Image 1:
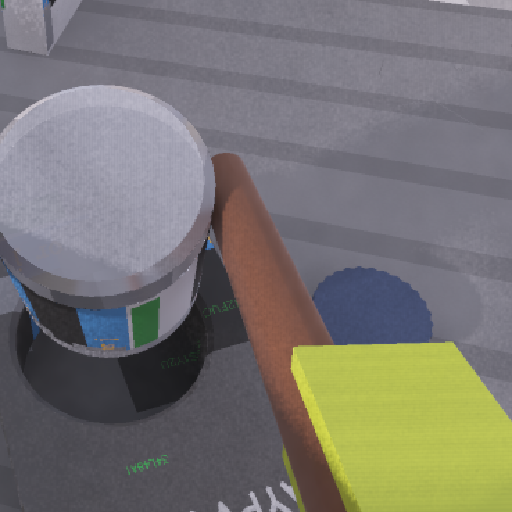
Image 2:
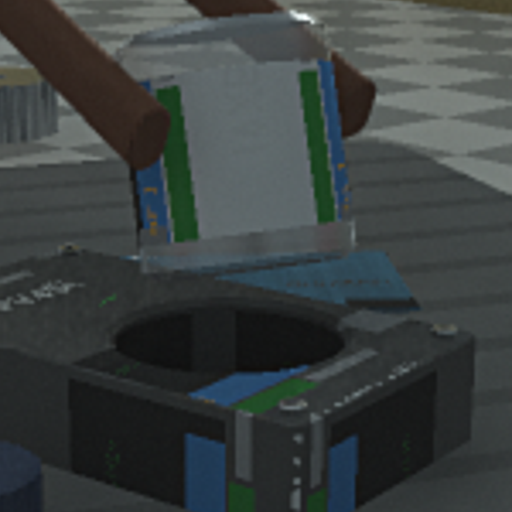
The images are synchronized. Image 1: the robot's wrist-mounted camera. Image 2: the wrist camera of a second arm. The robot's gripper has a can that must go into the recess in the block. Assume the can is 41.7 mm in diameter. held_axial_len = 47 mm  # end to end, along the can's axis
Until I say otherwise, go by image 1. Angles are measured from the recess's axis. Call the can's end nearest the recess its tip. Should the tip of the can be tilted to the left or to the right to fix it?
The tip should be tilted to the left.
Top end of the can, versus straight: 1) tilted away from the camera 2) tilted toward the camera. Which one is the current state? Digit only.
2
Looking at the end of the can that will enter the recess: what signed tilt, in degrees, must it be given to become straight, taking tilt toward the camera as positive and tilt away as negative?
16°
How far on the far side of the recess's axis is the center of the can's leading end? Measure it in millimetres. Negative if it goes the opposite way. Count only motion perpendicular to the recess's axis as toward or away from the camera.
7
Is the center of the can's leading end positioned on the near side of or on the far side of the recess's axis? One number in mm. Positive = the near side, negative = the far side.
-7
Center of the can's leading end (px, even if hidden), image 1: (109, 270)
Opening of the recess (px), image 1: (110, 330)
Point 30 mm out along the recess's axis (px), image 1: (108, 254)
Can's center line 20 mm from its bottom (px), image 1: (104, 237)
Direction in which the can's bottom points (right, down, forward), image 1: [0.09, 0.41, 0.91]
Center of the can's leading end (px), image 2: (250, 269)
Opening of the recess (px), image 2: (229, 333)
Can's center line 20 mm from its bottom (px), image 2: (237, 166)
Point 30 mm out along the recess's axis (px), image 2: (229, 186)
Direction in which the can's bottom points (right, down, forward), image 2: [0.13, 0.99, 0.03]
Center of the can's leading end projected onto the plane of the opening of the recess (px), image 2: (250, 342)
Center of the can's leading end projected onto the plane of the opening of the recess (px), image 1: (109, 306)
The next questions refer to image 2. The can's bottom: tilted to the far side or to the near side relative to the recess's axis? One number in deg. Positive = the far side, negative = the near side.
-15
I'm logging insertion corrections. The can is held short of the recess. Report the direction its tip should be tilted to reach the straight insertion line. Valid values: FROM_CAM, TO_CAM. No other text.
FROM_CAM
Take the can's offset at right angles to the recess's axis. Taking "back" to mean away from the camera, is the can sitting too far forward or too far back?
too far forward
